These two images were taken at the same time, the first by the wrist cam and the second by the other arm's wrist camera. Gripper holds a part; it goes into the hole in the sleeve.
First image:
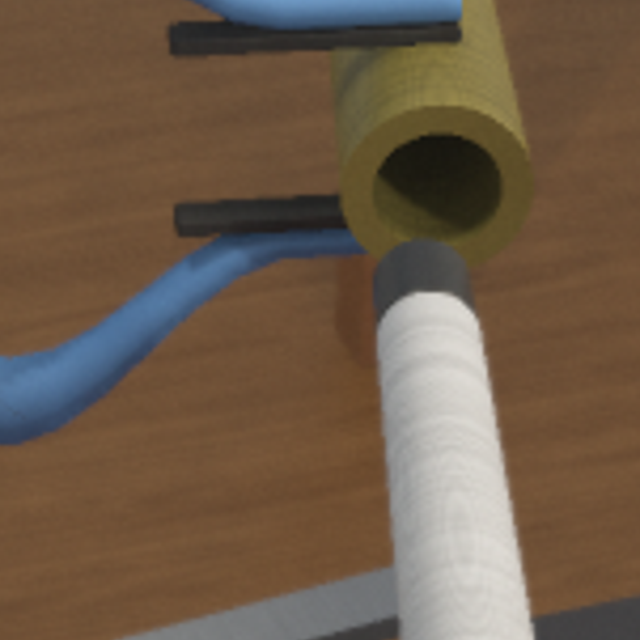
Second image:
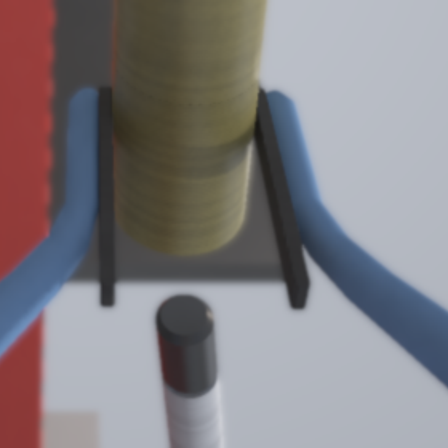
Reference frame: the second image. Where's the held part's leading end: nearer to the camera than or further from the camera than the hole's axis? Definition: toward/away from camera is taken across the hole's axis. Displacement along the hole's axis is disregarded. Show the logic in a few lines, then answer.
The second image: leading end at (183, 314), hole at (176, 200)
The first image: leading end at (420, 279), hole at (437, 192)
Let g be the gap along the axis, d the offset away from the second image's camera, and s the offset to the right in the second image
s ≈ 2.2 mm
In the second image it looks 15.5 mm out along the axis: 0.7 g - 0.71 d + 0.01 s = 15.5
In the first image it looks -2.7 mm across the axis (right is positive): 1.0 d + 0.03 s = -2.7
Solving: g = 19.3 mm, d = -2.8 mm
Answer: nearer
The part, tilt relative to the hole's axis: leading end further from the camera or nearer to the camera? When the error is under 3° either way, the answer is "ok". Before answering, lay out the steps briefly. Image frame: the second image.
Leading end at (183, 314)
20 mm back along its center line: (192, 404)
If it were straight, that would be at (177, 401)
The difference has a component of 0.4 px nearer to the camera
At about 6.18 px/mm, that's 0.4 / 6.18 = 0.1 mm
Its tail end leans asin(0.1 / 20) = 0° that way
Answer: ok
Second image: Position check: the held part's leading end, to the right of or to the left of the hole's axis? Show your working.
Leading end at (183, 314), hole at (176, 200)
Gap along the axis ≈ 19.4 mm
Pushed straight in, it lands at (191, 217)
Its miss has a component of 15.6 px to the right
Scale that way ≈ 7.25 px/mm
Offset = 15.6 / 7.25 = 2.2 mm
Answer: right
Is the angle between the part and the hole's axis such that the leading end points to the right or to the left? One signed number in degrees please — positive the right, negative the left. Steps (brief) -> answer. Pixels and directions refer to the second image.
Leading end at (183, 314)
20 mm back along its center line: (192, 404)
If it were straight, that would be at (177, 401)
The difference has a component of 15.3 px to the right
At about 6.47 px/mm, that's 15.3 / 6.47 = 2.4 mm
Its tail end leans asin(2.4 / 20) = 7° that way, so its leading end points to the left
Answer: -7
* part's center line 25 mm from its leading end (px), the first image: (437, 407)
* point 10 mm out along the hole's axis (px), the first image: (445, 243)
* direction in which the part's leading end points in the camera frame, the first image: [0.01, -0.48, 0.88]
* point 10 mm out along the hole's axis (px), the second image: (173, 251)
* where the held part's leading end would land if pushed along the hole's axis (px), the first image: (407, 176)
